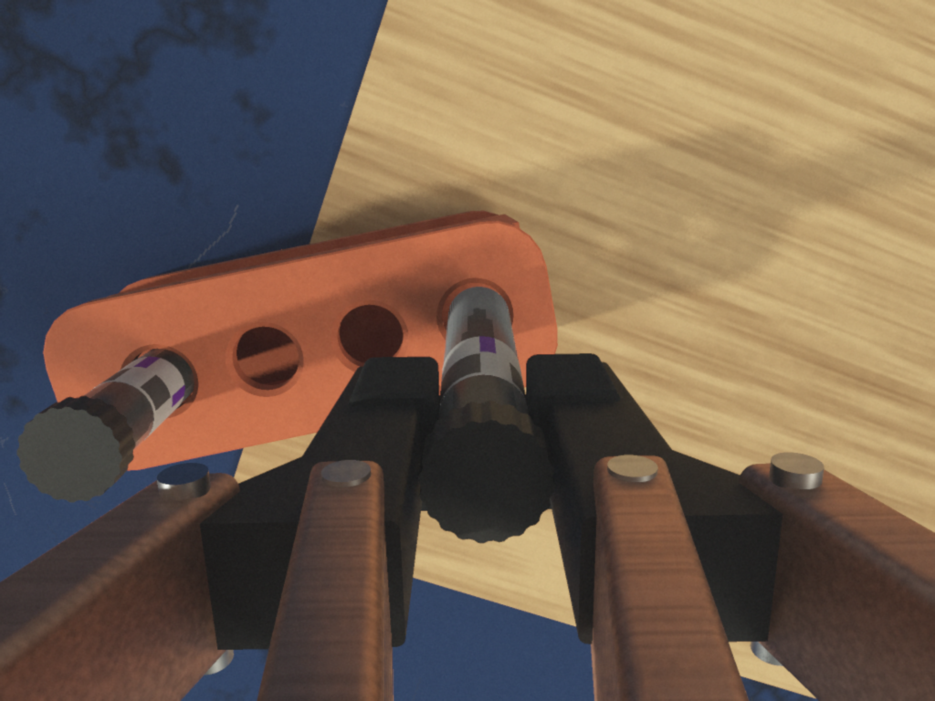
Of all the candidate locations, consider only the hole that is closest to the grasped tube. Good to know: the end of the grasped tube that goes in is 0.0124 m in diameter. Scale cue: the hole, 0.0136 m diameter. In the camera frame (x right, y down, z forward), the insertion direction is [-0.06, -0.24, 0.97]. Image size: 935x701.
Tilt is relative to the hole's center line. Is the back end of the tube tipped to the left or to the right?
left
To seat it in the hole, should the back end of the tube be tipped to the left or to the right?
right
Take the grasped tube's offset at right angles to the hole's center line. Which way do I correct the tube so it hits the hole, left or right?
left
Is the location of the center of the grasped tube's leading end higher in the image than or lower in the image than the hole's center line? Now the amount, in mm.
Higher, 0.4 mm
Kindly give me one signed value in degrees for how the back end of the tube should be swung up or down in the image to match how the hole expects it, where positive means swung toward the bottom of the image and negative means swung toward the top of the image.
-4°
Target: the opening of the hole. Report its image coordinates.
(475, 316)
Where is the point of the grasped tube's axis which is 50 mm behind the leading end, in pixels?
(483, 406)
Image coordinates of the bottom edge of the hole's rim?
(475, 348)
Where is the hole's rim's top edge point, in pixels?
(475, 283)
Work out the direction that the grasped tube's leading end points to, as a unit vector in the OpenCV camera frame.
[0.00, -0.30, 0.95]
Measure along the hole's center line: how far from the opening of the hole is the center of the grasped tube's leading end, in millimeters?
Can't tell exactly when looking along the axis: probably 0 to 14 mm. A side view would help.
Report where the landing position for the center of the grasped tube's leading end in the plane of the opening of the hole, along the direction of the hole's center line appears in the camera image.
(478, 314)
